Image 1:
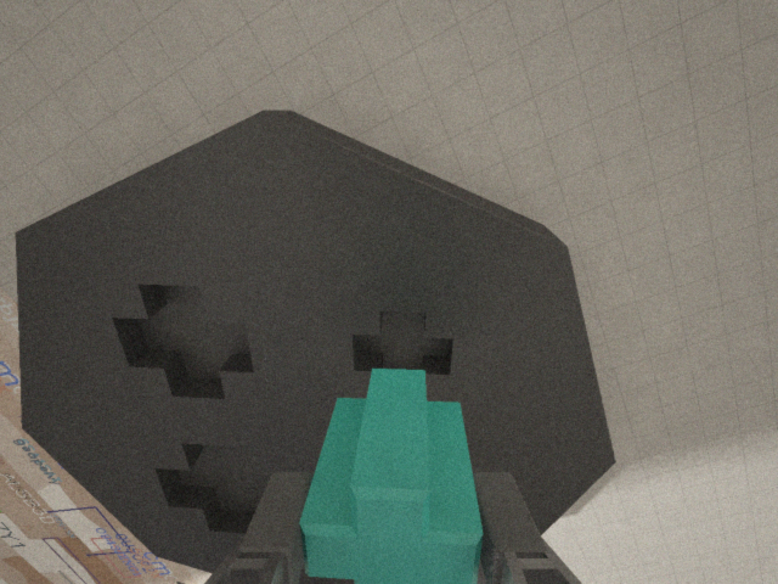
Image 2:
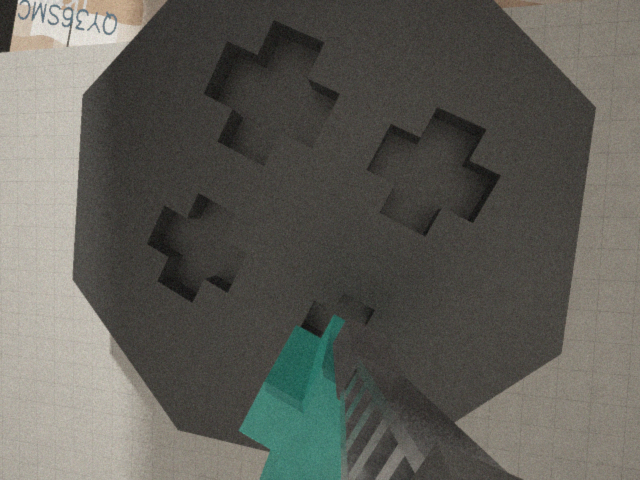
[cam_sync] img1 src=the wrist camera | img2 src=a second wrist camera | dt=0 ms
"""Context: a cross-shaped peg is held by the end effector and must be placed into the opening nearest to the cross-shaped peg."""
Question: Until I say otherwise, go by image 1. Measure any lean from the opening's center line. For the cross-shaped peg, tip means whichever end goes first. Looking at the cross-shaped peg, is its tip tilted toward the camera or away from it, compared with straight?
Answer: away

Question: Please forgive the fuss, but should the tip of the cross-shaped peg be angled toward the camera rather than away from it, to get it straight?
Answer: Yes
